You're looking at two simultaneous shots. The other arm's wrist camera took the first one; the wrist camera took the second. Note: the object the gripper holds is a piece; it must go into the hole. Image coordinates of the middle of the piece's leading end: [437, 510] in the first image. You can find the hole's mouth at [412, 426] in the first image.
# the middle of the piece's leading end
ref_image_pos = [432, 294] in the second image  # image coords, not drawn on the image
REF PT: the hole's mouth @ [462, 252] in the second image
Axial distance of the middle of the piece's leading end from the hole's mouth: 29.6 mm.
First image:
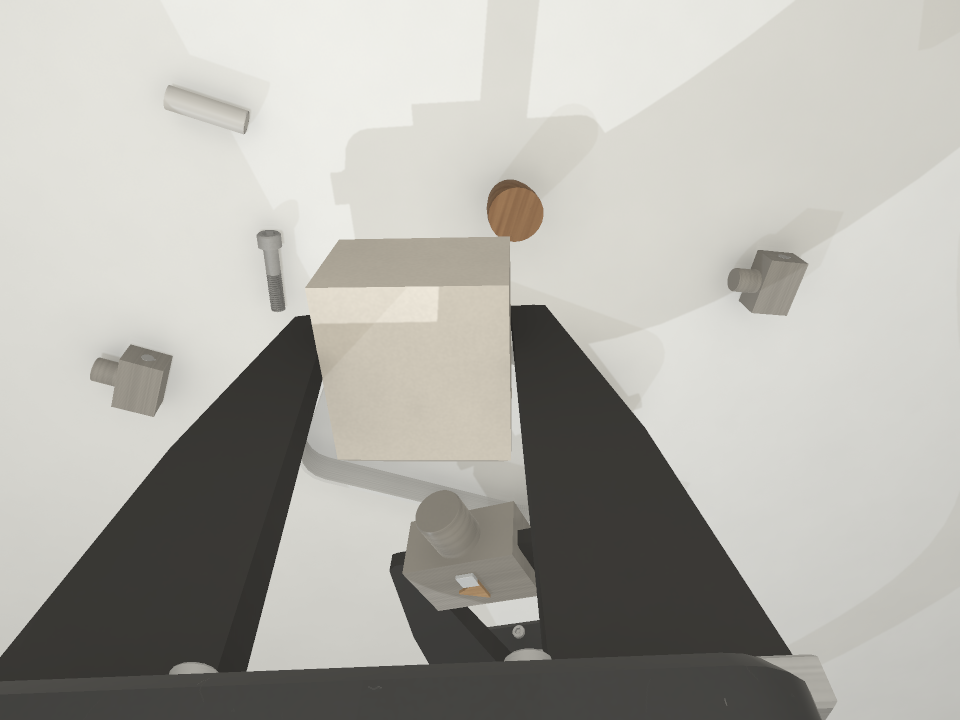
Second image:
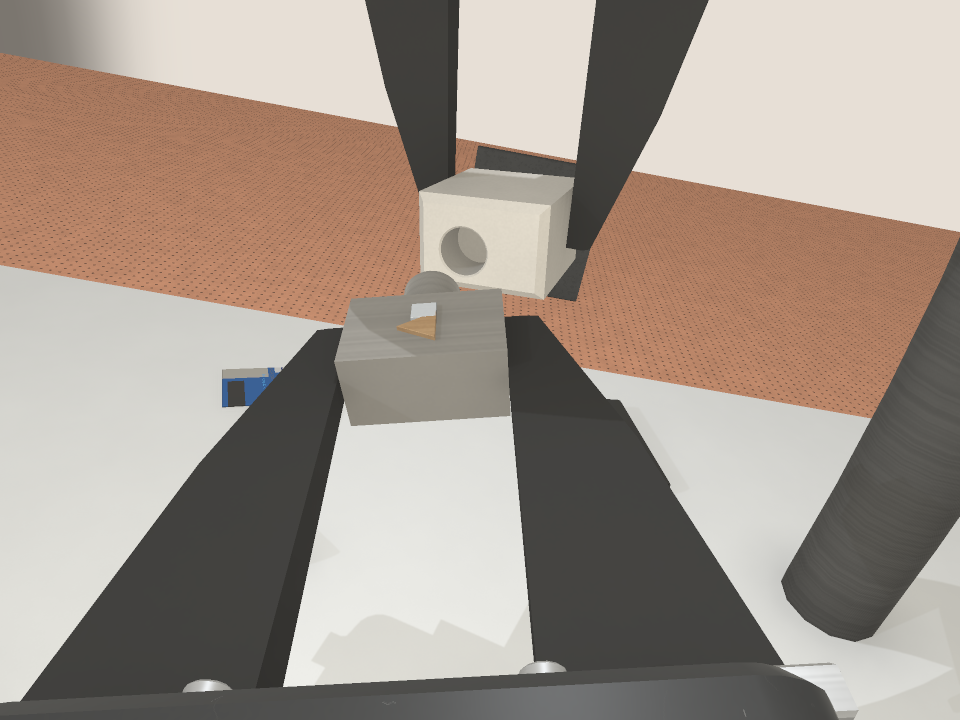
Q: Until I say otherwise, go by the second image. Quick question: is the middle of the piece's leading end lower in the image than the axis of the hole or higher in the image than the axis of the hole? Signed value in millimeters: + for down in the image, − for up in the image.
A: 2.0
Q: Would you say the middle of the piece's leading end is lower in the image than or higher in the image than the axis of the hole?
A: lower
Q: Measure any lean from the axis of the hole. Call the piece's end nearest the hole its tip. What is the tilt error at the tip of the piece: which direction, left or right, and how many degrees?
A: Left, 21°
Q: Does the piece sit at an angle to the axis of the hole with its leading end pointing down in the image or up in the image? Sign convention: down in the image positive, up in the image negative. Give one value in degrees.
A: -11
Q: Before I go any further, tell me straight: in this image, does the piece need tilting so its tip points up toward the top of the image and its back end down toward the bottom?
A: No
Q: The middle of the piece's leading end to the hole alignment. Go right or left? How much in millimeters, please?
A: 3.6 mm left
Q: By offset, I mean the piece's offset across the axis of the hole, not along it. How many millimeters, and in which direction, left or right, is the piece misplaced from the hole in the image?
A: 3.6 mm, right
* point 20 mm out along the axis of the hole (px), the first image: [419, 488]
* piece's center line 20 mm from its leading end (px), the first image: [467, 548]
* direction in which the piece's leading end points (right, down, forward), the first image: [-0.40, -0.69, -0.60]
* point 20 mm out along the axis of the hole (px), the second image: [434, 273]
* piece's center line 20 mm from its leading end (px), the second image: [429, 341]
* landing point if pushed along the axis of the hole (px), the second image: [474, 260]
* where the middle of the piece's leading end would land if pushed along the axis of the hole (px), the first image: [428, 422]
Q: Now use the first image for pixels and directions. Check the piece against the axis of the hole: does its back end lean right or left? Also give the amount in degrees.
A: 23° right
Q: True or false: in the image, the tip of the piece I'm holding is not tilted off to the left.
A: False
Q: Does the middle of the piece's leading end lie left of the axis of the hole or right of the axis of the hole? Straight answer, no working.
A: right
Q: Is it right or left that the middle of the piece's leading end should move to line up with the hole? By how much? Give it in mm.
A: 4.0 mm left
